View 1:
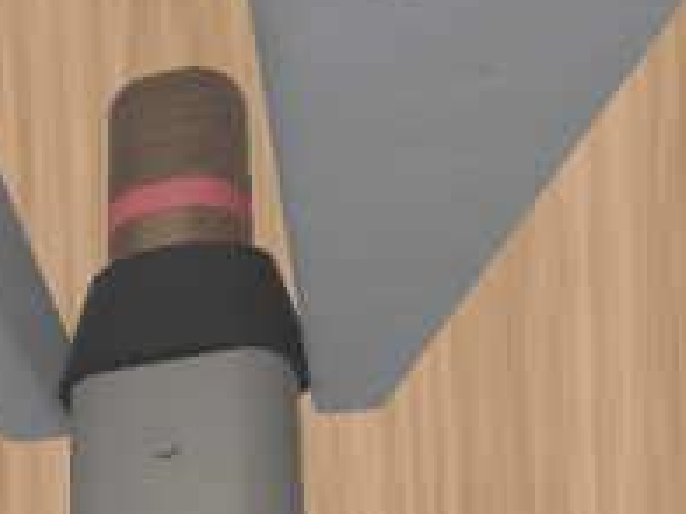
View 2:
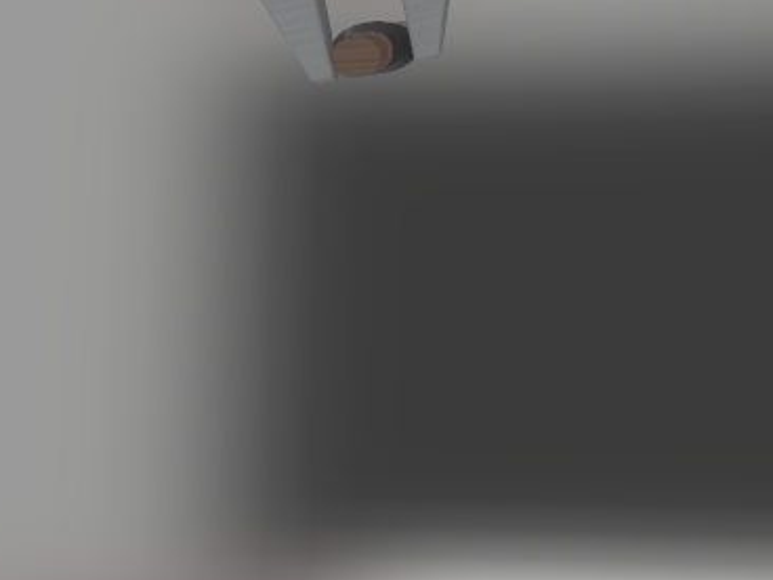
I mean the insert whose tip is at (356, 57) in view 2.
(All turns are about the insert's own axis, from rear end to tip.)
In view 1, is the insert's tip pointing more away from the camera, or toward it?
Away

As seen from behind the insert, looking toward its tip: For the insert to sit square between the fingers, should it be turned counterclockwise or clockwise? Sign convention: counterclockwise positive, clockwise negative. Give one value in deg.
-9
